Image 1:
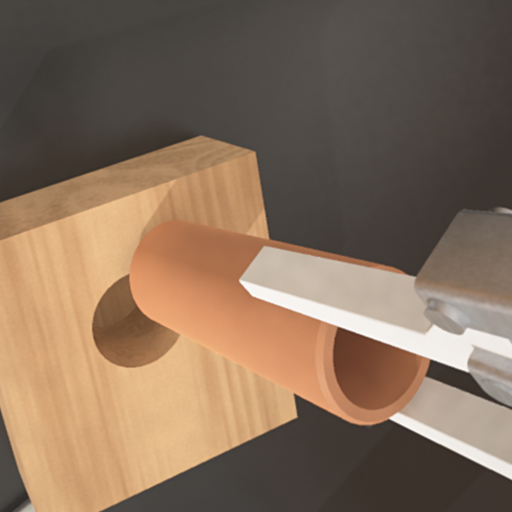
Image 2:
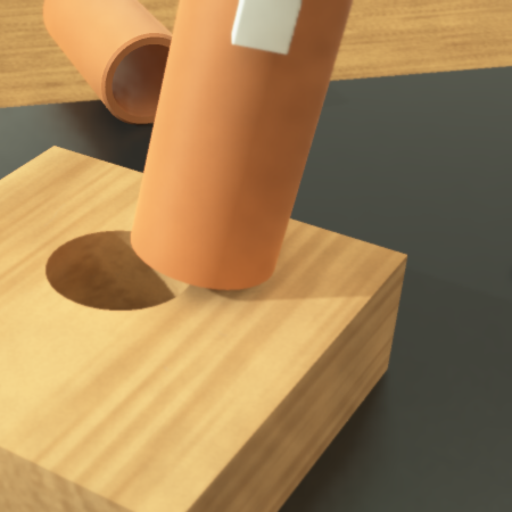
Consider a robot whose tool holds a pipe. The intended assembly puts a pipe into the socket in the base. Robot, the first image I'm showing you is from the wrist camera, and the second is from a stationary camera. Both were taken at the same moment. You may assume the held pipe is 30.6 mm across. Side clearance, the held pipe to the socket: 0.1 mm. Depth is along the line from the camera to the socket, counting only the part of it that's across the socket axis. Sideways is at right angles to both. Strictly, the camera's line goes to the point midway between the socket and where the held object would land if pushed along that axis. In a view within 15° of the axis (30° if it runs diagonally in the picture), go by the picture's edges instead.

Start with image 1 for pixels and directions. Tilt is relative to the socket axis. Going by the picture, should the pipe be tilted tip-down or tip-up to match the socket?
tip-up

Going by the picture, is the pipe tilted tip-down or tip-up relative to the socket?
tip-down

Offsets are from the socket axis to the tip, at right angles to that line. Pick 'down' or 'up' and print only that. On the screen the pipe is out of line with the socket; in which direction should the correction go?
down

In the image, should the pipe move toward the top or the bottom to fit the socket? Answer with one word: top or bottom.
bottom

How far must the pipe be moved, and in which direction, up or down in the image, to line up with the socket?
17 mm down
